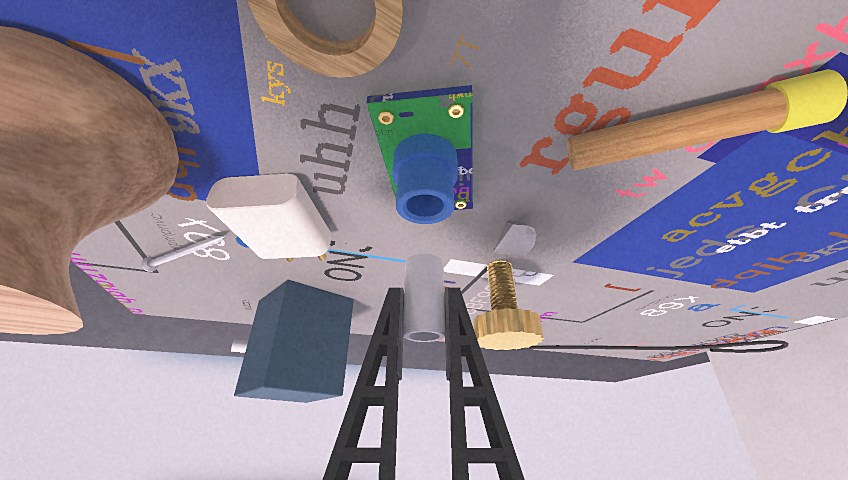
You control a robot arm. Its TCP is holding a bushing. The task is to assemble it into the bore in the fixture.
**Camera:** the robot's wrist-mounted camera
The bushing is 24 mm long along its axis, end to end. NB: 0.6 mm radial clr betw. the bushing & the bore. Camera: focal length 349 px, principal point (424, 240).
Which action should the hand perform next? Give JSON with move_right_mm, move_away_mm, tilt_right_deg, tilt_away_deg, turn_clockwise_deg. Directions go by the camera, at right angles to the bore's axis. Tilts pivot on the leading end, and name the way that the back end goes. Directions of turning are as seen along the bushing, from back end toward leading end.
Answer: {"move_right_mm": 0.2, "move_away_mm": 0.1, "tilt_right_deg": 0, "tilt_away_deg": 0, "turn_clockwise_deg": 0}
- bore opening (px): (425, 208)
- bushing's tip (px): (424, 263)
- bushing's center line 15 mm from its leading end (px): (424, 307)
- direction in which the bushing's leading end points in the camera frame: [0.00, -0.85, 0.52]
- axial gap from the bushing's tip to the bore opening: 21.8 mm
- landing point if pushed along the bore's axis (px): (424, 208)
